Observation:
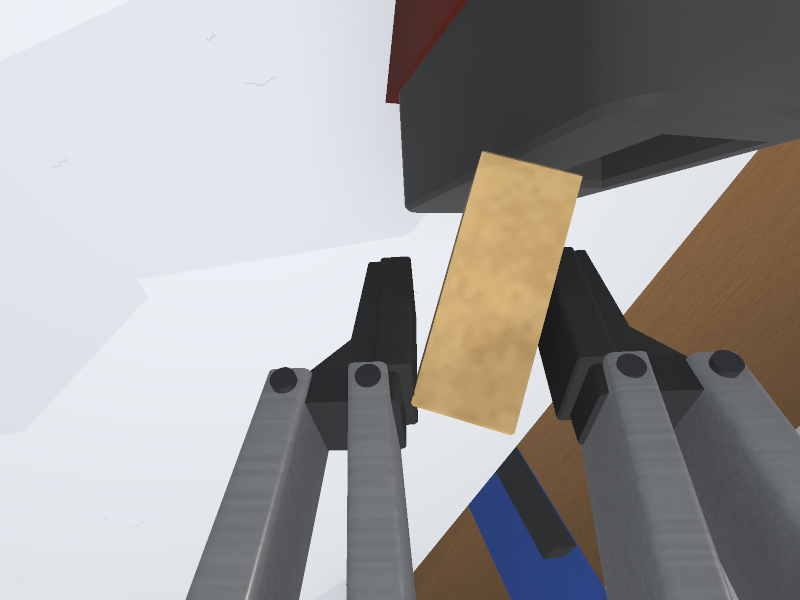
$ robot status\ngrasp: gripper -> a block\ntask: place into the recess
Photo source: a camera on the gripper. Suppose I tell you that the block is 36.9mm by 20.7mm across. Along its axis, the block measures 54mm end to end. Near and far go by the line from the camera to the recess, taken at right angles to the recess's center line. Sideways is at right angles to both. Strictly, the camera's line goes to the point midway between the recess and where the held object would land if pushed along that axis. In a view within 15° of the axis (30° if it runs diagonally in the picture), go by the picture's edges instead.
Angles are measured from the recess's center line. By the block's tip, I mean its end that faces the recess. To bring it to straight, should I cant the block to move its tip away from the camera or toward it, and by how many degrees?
Tip toward the camera, 14°
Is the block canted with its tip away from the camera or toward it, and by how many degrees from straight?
Tip away from the camera, 14°
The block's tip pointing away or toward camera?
away
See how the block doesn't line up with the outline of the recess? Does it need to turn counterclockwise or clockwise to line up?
clockwise
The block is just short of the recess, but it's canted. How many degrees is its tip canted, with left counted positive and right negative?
-15°
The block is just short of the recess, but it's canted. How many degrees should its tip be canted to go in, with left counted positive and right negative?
+15°
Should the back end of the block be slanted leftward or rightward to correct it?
It should be slanted rightward.
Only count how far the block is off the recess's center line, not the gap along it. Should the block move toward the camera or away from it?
away
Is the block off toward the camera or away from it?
toward
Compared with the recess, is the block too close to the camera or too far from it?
Too close
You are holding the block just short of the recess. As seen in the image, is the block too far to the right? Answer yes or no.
No
